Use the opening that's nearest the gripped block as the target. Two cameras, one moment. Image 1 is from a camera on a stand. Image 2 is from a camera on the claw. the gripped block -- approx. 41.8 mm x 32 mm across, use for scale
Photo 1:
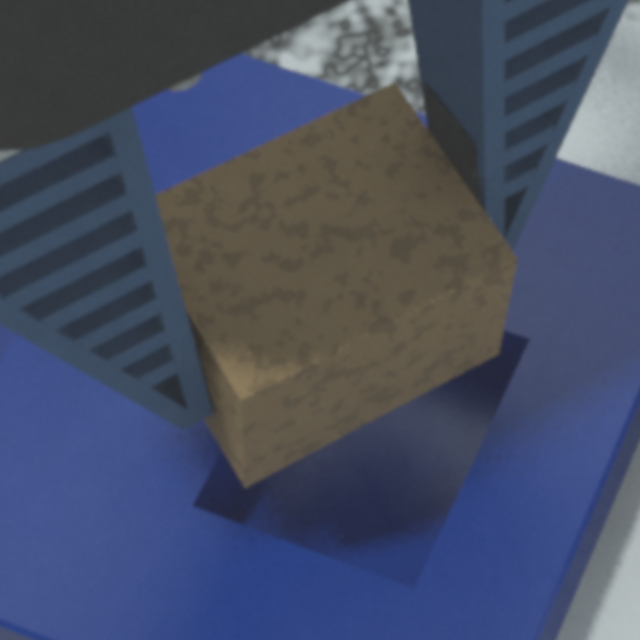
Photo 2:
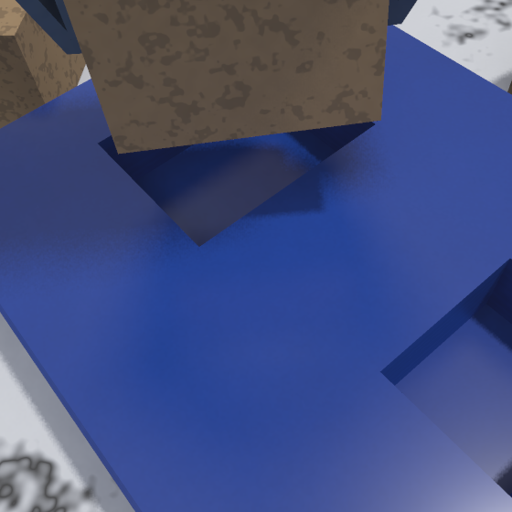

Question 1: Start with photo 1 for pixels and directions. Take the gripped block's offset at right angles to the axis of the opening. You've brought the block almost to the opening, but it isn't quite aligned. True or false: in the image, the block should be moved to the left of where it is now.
False
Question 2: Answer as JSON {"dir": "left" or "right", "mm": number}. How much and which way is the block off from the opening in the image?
{"dir": "left", "mm": 5.2}
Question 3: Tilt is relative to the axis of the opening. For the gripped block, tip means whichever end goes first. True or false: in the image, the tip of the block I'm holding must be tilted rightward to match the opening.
True
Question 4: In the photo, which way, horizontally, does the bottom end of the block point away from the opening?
Left
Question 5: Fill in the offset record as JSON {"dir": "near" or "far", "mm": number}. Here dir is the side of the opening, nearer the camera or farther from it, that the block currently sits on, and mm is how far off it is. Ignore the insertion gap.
{"dir": "far", "mm": 5.0}
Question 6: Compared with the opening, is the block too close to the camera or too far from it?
Too far
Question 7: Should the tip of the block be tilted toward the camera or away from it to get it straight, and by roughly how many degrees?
Toward the camera, 5°
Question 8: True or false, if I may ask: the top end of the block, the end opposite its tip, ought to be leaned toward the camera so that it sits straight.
False
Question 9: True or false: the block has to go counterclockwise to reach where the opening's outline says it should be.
True.
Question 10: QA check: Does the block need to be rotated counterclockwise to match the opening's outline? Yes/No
Yes
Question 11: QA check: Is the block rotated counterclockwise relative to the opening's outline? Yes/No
No
